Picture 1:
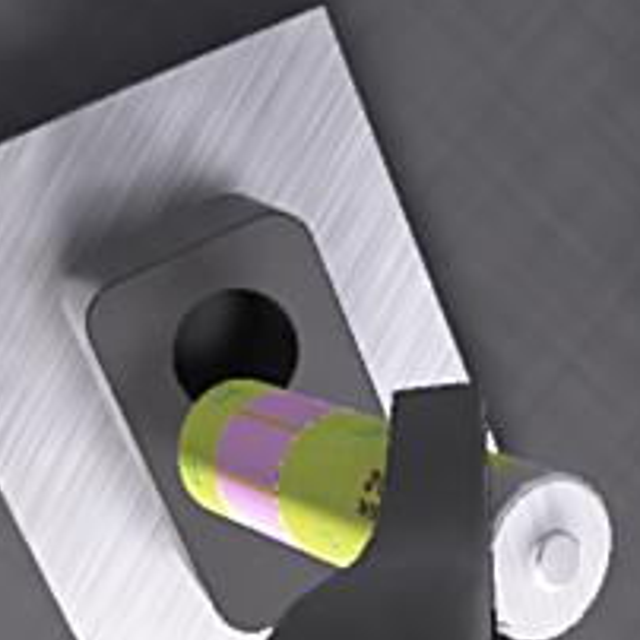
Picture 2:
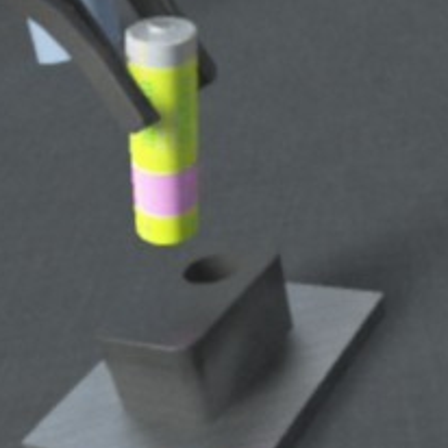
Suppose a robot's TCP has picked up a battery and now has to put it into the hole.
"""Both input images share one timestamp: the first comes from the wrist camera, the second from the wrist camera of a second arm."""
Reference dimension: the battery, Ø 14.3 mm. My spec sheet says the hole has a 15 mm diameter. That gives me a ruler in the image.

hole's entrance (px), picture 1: [236, 353]
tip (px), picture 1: [235, 445]
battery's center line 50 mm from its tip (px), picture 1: [550, 558]
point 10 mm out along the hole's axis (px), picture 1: [257, 370]
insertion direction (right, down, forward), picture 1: [-0.42, -0.11, 0.90]
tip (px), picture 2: [168, 226]
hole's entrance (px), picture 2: [212, 268]
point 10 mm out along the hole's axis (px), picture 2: [204, 232]
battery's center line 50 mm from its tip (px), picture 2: [161, 29]
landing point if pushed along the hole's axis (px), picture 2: [181, 277]
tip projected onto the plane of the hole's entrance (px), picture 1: [207, 415]
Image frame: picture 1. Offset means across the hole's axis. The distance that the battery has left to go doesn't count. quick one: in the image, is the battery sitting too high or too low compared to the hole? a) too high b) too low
b
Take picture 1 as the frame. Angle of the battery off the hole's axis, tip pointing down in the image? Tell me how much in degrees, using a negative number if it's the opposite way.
1
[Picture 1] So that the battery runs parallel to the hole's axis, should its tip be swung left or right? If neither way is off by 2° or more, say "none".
right
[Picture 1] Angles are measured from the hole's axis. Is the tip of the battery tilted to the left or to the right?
The tip is tilted to the left.
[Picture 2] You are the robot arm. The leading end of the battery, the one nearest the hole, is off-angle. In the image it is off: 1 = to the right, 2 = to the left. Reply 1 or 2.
2
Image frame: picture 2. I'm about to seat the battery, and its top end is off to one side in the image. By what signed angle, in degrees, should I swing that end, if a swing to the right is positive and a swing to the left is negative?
-9°
